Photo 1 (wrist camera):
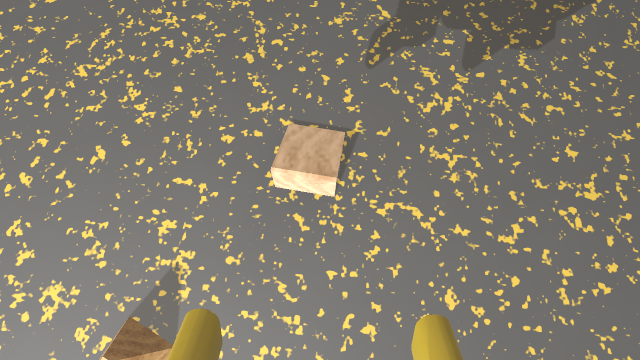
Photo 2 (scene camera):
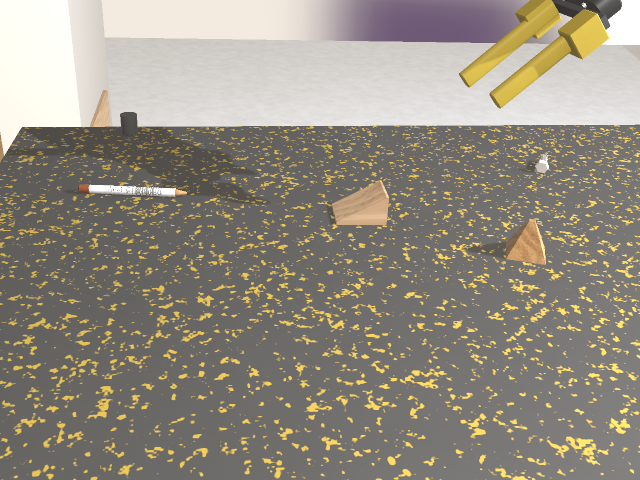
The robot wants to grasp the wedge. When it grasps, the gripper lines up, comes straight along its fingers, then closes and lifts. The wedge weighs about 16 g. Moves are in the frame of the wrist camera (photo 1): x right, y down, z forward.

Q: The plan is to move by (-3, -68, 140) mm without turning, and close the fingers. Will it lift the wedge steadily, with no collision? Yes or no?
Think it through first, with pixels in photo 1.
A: Open fingertips: (272, 140) and (355, 142)
Their height above the table: 10 mm
Way in: clear.
The fingers overlap it by 37 mm from their tips.
Width at the pads: 41 mm
Once gripped, the pads press on it head-on.
Weight: about 16 g
Center of mass: (309, 162)
The pads can hold that.
Answer: Yes

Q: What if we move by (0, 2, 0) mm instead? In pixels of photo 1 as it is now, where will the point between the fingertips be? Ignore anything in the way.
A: (317, 340)

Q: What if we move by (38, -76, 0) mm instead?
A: (452, 63)

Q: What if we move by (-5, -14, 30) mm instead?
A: (303, 261)

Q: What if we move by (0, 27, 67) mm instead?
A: (318, 333)
